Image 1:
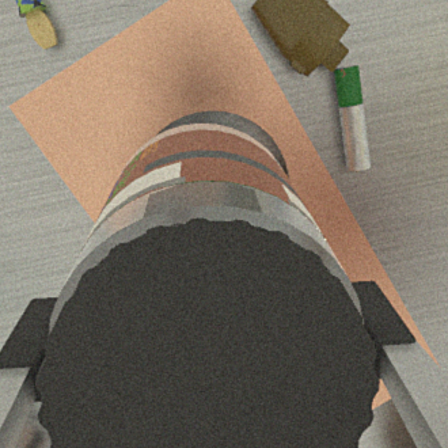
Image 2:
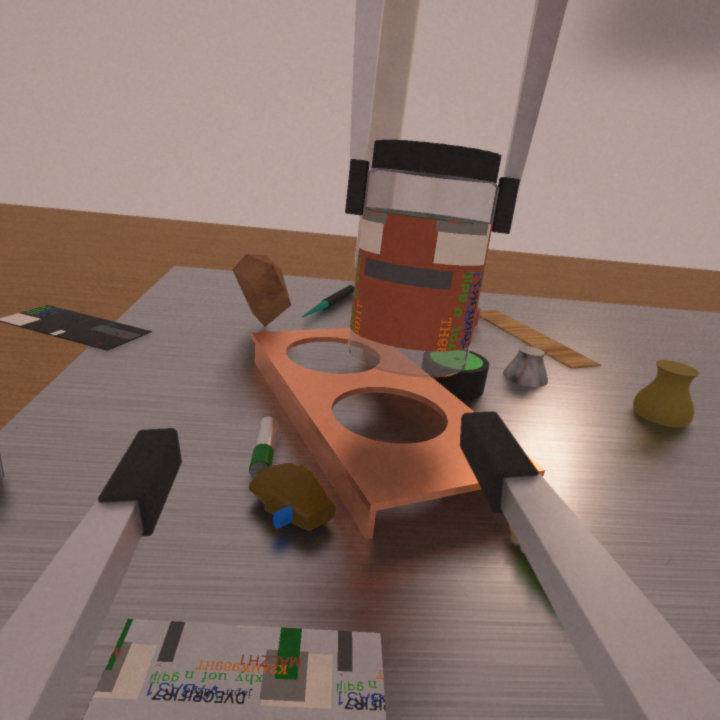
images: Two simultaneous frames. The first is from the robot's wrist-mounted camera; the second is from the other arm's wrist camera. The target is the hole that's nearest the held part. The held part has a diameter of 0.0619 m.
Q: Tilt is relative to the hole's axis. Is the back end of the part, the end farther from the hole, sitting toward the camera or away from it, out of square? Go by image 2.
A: Away from it
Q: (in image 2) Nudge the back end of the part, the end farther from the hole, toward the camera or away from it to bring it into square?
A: Toward the camera
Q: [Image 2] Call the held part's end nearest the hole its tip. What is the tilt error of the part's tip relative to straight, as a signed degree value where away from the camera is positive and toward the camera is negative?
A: -5°
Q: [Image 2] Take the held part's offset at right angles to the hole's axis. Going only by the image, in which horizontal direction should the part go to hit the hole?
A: Leftward
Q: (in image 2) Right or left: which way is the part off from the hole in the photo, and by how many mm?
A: Right, 4.6 mm
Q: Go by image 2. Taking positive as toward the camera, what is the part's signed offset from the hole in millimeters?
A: -1.2 mm
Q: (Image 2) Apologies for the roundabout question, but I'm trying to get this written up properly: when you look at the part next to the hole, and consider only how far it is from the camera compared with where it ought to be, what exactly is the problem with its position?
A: It's too far from the camera
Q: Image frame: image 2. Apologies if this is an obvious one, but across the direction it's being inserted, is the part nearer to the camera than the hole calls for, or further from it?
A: further
